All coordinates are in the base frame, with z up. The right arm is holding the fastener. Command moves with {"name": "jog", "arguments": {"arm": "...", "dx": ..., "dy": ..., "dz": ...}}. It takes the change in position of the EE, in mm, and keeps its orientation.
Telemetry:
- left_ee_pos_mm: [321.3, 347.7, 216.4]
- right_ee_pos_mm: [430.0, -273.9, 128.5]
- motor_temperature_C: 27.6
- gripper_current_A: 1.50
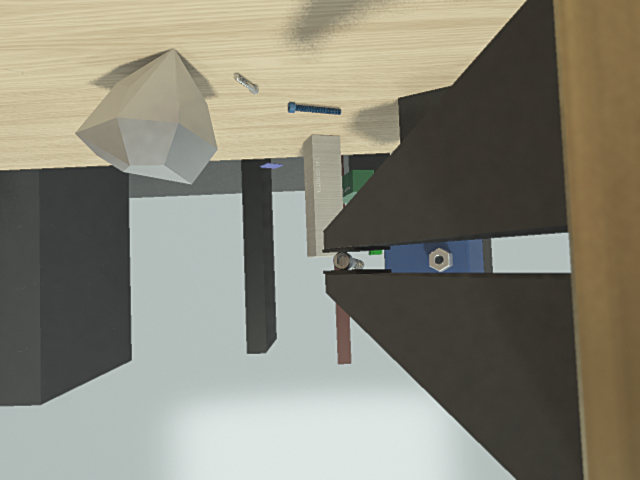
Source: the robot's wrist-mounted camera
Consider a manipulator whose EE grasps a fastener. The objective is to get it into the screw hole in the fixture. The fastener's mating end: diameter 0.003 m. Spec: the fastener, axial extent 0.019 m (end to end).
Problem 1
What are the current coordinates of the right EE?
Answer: [430.0, -273.9, 128.5]
